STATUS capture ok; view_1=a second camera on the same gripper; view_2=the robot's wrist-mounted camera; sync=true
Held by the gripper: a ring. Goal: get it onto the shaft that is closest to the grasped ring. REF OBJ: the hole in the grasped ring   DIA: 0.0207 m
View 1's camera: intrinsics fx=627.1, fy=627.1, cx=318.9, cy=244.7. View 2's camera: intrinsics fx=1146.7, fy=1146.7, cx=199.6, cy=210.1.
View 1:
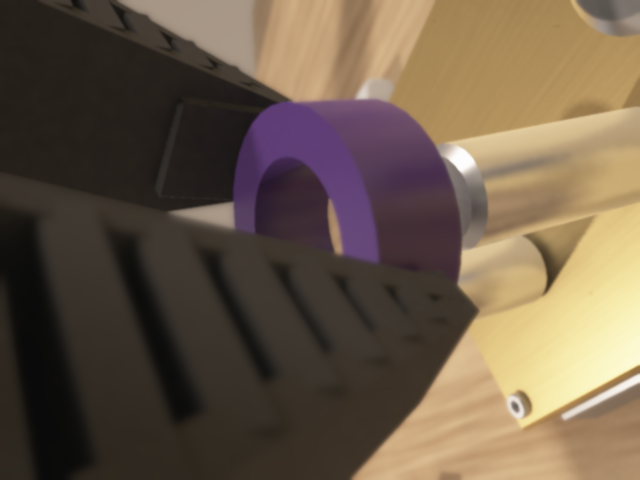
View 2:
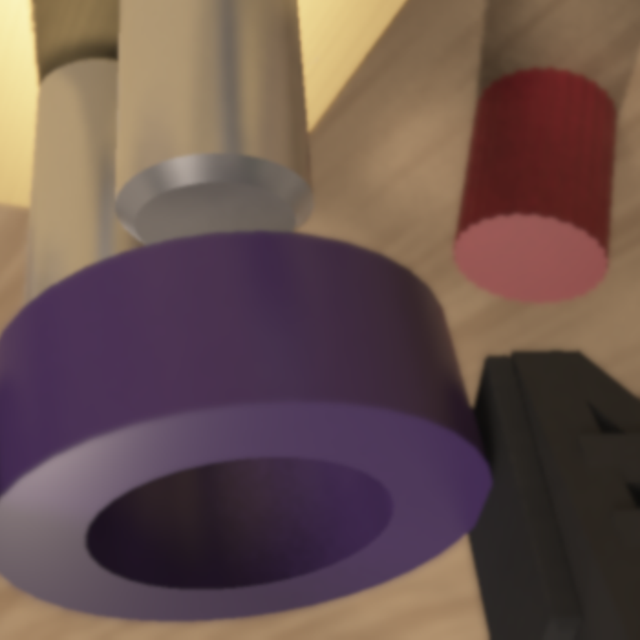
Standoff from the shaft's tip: 11 mm
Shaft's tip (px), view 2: (215, 224)
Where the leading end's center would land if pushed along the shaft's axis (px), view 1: (440, 208)
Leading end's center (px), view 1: (371, 225)
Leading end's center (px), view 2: (219, 370)

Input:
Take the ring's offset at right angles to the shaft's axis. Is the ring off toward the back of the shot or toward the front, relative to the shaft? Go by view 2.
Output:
Toward the back

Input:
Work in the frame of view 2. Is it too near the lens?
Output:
No
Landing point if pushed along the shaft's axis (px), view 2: (215, 234)

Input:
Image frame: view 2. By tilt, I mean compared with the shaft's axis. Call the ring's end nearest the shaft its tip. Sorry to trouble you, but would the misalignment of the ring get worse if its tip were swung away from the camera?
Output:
Yes
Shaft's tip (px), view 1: (442, 199)
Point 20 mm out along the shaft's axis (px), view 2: (222, 478)
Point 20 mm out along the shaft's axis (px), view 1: (315, 229)

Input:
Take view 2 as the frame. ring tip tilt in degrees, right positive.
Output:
-5

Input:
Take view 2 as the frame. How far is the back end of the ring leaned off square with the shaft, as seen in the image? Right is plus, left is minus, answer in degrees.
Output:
5°
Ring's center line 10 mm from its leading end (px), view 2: (235, 496)
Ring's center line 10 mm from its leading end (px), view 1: (309, 236)

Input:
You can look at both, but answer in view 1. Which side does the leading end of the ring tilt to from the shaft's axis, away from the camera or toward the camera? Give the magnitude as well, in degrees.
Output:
9° away

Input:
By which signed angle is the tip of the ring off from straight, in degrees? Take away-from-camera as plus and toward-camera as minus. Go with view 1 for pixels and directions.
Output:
+9°
